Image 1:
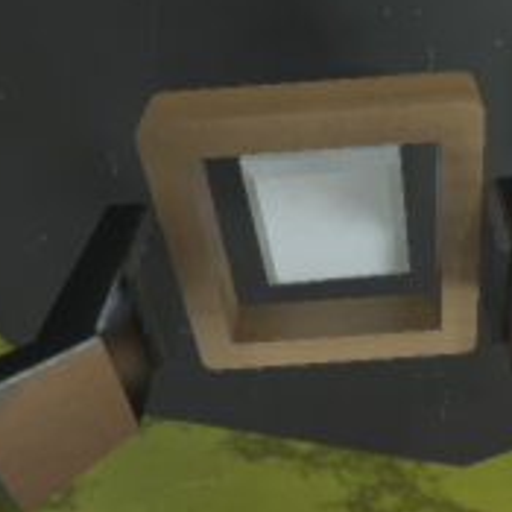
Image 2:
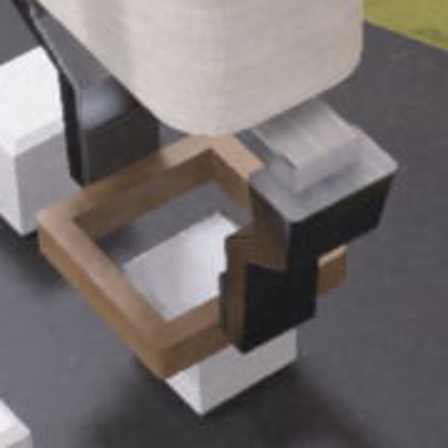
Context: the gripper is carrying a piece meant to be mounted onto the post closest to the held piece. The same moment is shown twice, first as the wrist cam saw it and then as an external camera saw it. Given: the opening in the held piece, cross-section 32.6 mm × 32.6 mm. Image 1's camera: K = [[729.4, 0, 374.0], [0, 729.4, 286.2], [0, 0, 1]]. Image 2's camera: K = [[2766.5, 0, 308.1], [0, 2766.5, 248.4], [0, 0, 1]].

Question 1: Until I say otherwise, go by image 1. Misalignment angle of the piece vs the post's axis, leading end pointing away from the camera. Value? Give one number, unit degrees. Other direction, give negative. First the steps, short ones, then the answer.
If it were straight, the piece would be seen about 34° from end-on
It's seen about 34° from end-on
Its back end leans 34 - 34 = 0°
Answer: 0

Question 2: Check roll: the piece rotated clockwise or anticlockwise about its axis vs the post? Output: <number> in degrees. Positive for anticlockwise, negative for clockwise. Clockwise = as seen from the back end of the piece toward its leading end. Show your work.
Across its leading end, its midline runs from (183, 227) to (471, 207)
Matched to the post, that would run from (184, 231) to (471, 203)
So it's rolled about 2° clockwise
Answer: -2

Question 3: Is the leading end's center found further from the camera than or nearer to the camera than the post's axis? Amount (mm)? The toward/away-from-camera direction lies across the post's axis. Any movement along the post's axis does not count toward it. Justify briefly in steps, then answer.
Image 1: leading end at (326, 217), post at (329, 228)
Image 2: leading end at (191, 264), post at (209, 264)
Let g be the gap along the axis, d the offset away from image 1's camera, and s the offset to the right in image 1
s ≈ -0.5 mm
In image 1 it looks -1.6 mm out along the axis: 0.58 g + 0.82 d = -1.6
In image 2 it looks -3.3 mm across the axis (right is positive): 0.9 d - 0.44 s = -3.3
Solving: g = 2.8 mm, d = -3.9 mm
Answer: 3.9 mm nearer
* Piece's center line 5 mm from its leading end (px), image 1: (326, 237)
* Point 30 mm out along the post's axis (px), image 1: (326, 367)
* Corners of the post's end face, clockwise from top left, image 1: (254, 180), (387, 167), (397, 271), (278, 282)
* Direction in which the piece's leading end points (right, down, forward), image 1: [-0.03, -0.64, 0.77]
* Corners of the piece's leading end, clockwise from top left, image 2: (35, 246), (219, 153), (350, 281), (162, 383)
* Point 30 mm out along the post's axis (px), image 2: (204, 153)
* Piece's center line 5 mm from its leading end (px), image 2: (190, 246)
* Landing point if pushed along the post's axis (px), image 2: (192, 273)
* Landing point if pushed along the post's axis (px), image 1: (327, 207)
